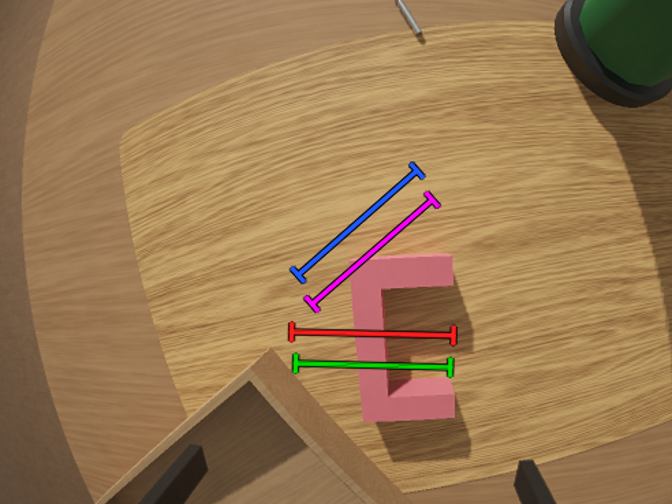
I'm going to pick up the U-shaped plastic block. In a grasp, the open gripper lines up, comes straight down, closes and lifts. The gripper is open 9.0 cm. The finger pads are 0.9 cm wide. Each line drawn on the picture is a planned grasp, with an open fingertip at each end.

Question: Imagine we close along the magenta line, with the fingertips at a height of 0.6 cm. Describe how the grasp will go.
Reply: A finger catches its edge, and pushes it aside.
